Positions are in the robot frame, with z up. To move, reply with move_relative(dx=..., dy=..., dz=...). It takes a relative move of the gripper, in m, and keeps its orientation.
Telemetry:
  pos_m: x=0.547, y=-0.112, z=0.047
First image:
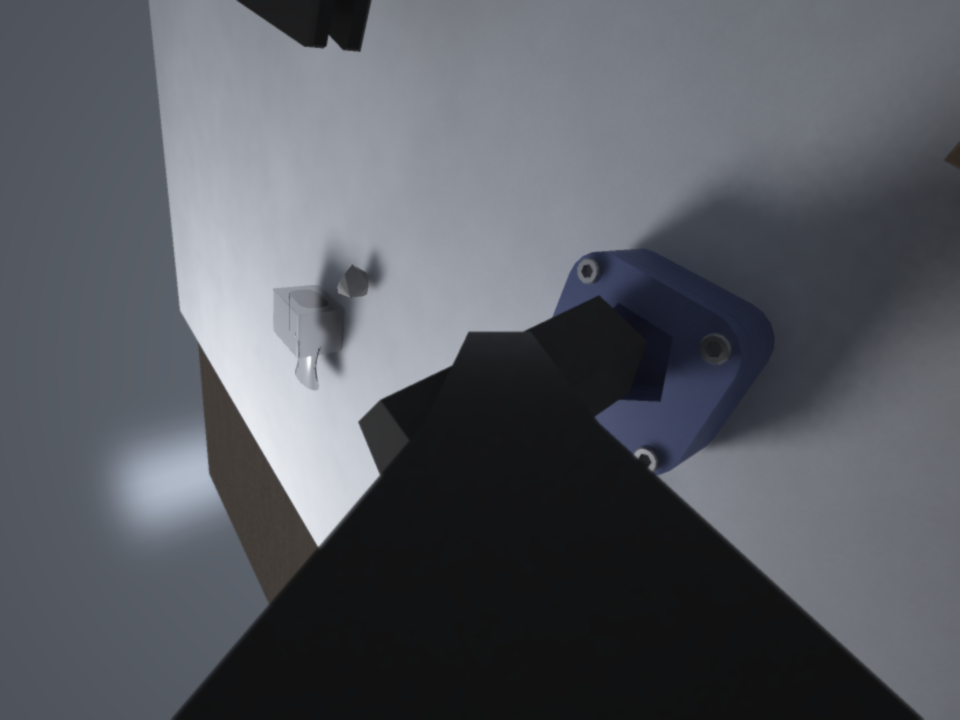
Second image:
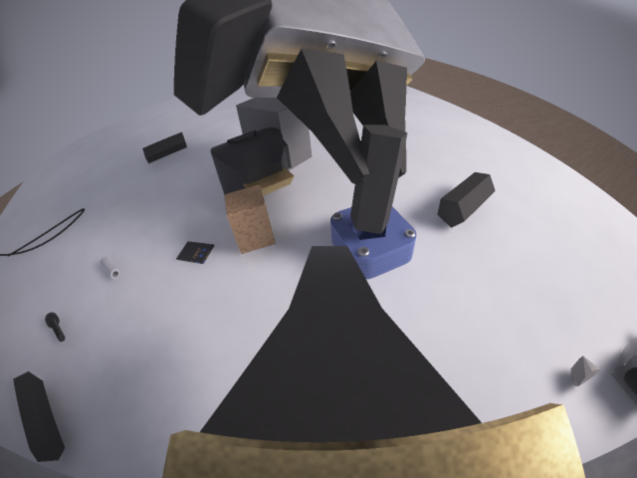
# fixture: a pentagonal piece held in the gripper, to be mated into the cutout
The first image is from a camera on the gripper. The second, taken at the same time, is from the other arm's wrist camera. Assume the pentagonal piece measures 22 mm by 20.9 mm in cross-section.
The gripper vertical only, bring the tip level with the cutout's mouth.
move_relative(dx=0.000, dy=0.000, dz=-0.007)
